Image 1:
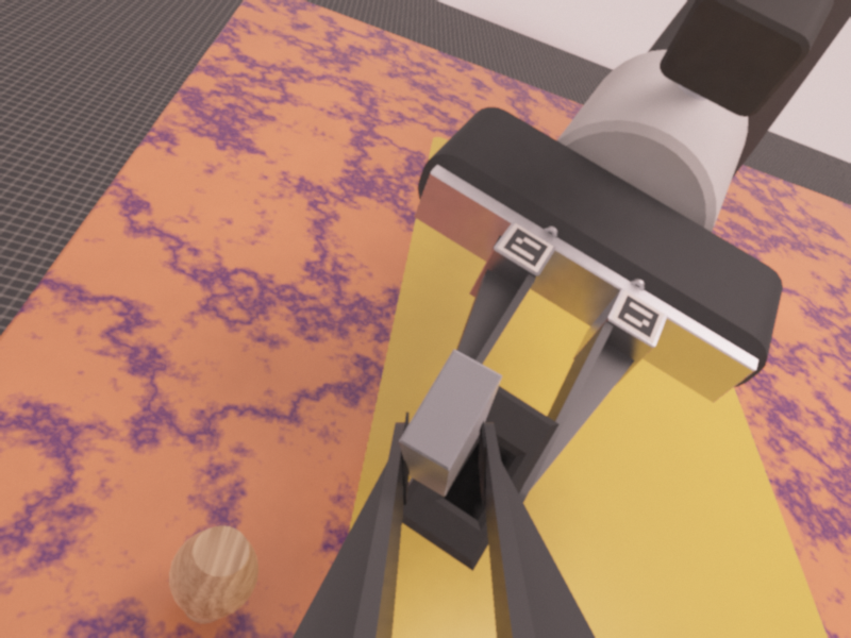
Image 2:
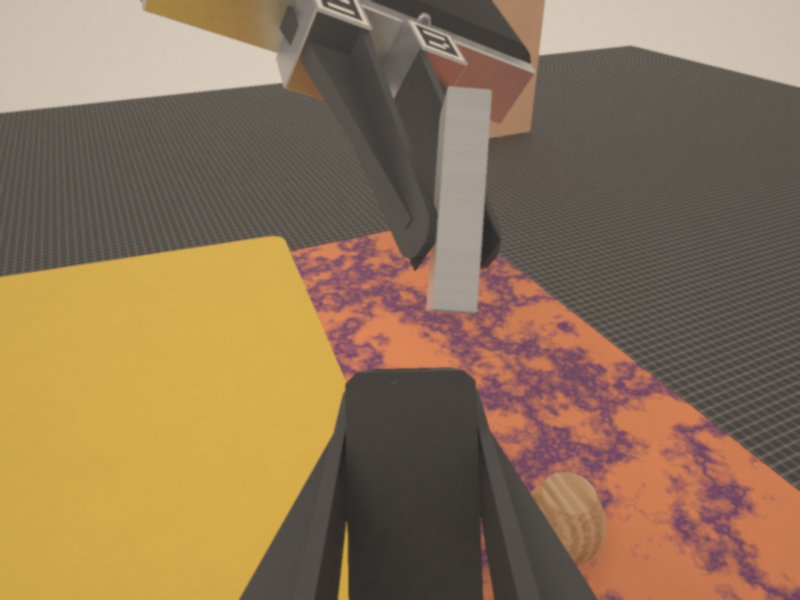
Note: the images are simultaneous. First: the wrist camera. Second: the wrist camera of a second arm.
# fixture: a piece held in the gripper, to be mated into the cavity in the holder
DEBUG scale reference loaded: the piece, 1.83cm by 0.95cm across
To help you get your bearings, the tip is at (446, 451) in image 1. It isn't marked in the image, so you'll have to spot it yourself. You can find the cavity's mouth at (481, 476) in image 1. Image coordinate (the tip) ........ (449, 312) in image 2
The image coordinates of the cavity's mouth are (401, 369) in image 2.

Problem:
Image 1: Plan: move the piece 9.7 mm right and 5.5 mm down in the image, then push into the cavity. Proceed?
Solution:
Not yet. Swing the piece's tail end 2.9° right and 5.7° down in the image, pivoting on its tip. Twist it 2.5° clockwise, as seen from its tail end. Then make that move, and slide it straight in.

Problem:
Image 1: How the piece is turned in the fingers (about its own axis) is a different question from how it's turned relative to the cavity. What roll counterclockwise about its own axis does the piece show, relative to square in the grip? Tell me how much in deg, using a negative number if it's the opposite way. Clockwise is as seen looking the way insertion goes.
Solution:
-29.7

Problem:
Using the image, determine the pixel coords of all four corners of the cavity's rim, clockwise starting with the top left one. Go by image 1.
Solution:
(483, 433), (517, 455), (478, 521), (443, 498)

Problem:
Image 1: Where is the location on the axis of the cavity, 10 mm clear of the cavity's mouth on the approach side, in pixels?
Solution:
(486, 476)

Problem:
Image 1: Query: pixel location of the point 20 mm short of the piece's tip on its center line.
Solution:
(447, 437)

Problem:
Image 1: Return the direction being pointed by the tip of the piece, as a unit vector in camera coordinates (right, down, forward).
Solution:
[0.01, 0.34, 0.94]

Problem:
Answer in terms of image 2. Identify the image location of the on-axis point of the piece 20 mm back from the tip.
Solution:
(455, 225)

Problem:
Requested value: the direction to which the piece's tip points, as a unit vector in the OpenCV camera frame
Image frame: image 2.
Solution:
[-0.07, 1.00, -0.04]

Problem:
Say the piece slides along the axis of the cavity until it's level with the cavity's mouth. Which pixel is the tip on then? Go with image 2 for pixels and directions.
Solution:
(451, 368)

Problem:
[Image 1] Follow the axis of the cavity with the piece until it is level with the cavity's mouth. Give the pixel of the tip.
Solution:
(442, 454)
